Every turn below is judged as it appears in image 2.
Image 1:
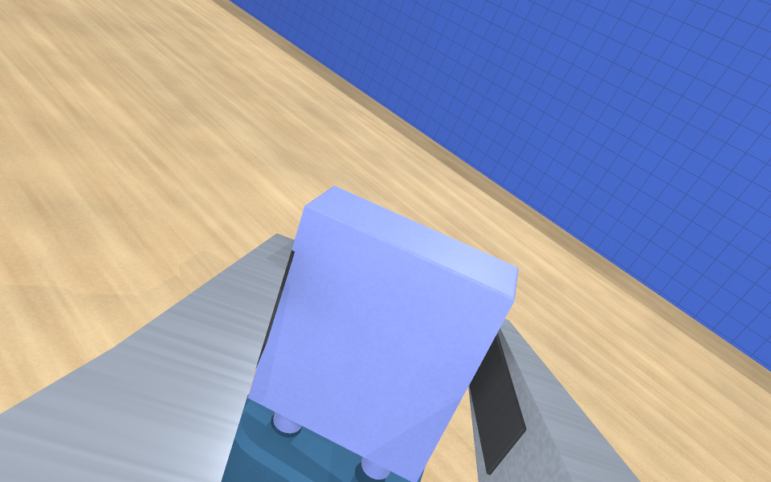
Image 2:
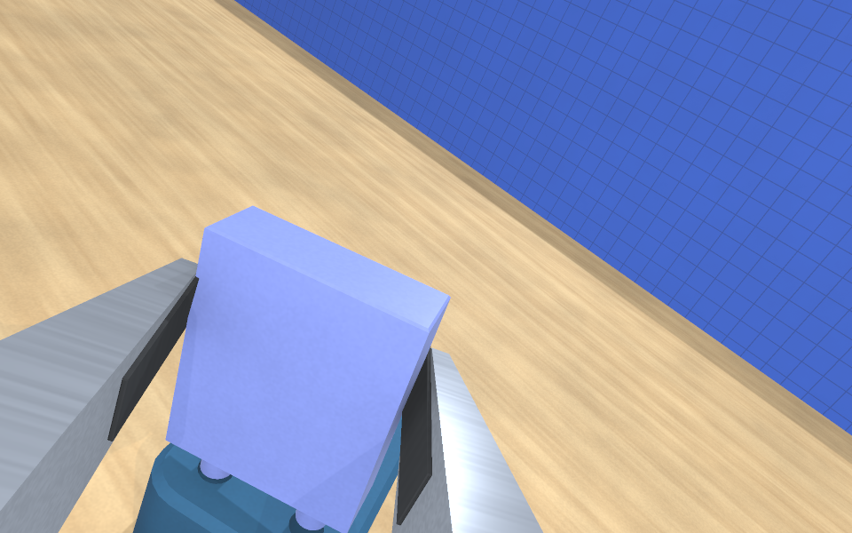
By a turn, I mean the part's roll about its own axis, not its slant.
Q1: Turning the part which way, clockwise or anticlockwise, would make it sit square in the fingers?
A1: anticlockwise
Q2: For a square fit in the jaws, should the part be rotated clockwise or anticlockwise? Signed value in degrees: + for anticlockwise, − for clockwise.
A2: 18
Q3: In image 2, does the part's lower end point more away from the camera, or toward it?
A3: away
